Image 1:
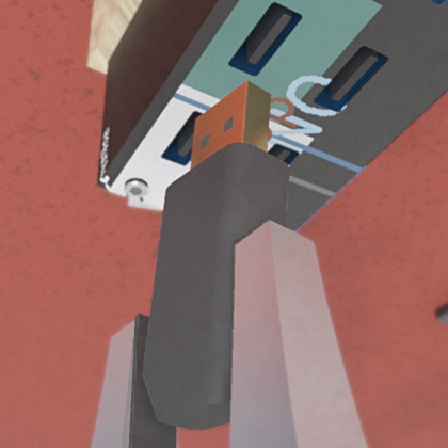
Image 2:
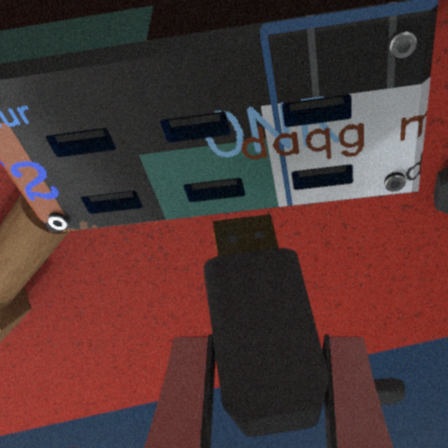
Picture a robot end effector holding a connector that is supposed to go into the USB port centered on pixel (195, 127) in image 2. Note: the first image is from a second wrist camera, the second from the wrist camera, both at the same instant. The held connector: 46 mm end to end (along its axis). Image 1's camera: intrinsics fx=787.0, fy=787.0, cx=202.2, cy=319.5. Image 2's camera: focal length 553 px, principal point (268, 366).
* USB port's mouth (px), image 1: (349, 80)
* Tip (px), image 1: (232, 106)
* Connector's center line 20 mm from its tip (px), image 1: (220, 229)
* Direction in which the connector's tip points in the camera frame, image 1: [0.09, -0.92, 0.38]
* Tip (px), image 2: (242, 224)
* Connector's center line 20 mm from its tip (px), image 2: (257, 300)
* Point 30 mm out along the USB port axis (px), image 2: (183, 247)
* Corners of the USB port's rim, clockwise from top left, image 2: (159, 120), (225, 110), (231, 134), (167, 143)
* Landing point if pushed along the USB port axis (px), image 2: (243, 194)
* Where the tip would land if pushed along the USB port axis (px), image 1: (231, 63)
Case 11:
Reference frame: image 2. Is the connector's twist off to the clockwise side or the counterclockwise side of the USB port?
clockwise
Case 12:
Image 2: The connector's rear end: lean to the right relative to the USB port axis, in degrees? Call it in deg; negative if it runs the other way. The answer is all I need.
9.4
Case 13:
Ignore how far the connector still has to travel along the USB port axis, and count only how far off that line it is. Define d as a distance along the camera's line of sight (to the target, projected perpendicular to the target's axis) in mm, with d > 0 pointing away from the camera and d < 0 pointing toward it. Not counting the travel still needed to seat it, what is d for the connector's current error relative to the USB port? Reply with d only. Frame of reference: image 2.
15.2
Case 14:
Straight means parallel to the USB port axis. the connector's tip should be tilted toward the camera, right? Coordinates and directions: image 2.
yes
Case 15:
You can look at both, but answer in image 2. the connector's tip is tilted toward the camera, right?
no
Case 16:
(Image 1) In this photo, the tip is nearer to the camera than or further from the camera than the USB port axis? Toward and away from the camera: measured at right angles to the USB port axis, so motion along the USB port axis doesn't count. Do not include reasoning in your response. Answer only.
Nearer
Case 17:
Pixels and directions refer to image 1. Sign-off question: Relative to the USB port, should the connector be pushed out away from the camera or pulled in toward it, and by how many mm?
Out away from the camera, 6.1 mm
